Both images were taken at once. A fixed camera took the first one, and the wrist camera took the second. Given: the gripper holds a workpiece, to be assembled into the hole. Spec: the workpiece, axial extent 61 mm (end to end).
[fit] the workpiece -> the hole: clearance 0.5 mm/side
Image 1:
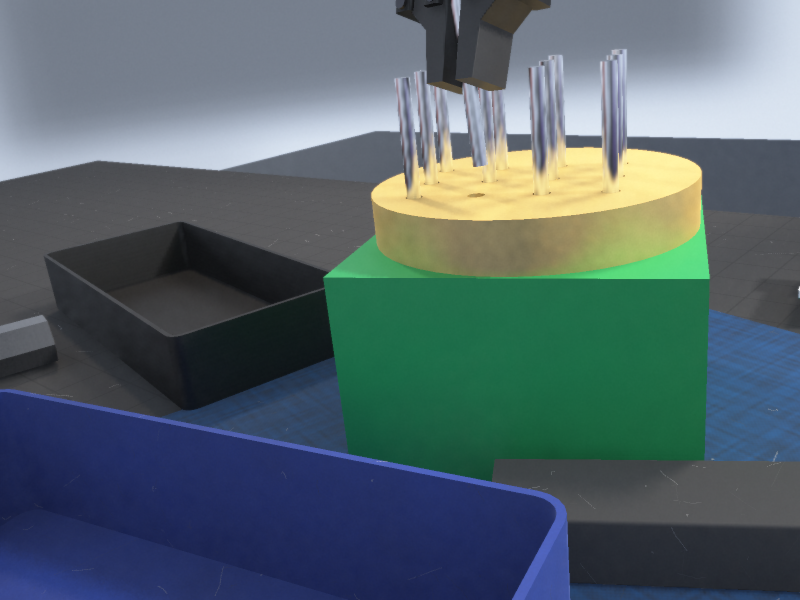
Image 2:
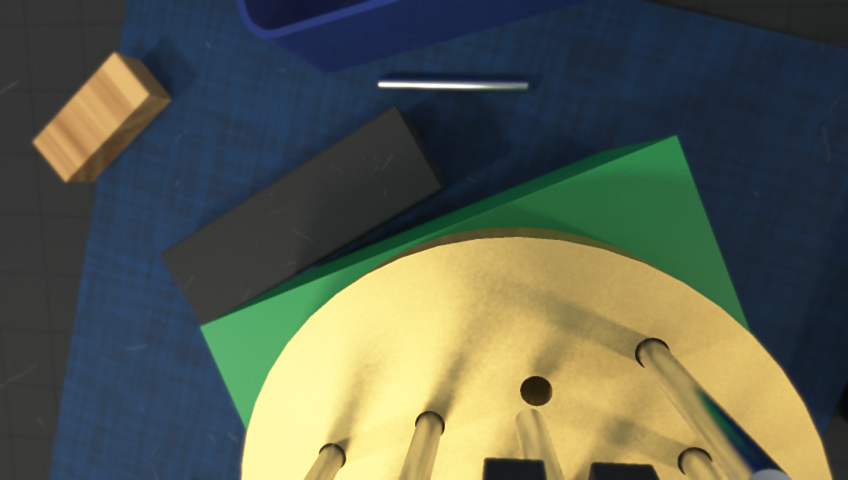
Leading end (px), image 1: (480, 165)
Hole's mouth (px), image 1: (476, 195)
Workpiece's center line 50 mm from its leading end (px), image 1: (462, 29)
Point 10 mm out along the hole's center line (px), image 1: (474, 169)
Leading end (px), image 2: (529, 422)
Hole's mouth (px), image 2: (536, 391)
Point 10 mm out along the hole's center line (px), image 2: (539, 412)
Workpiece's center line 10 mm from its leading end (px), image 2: (537, 450)
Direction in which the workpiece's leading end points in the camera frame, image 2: [0.08, -0.13, 0.99]
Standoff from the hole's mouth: 12 mm
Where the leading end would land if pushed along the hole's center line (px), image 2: (526, 396)
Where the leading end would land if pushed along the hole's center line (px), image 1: (482, 194)
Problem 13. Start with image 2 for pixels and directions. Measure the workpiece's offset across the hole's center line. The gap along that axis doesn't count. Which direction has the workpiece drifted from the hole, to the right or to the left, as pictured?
It has drifted to the left.
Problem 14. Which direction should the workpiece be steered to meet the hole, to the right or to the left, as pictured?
It should be steered to the right.
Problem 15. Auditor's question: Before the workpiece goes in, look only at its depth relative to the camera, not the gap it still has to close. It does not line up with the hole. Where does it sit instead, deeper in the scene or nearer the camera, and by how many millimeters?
Deeper in the scene, 1 mm
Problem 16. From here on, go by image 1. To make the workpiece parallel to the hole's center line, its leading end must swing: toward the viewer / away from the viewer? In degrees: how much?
Away, 2°
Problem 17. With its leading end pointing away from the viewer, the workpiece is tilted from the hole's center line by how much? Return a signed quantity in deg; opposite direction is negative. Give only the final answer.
-2
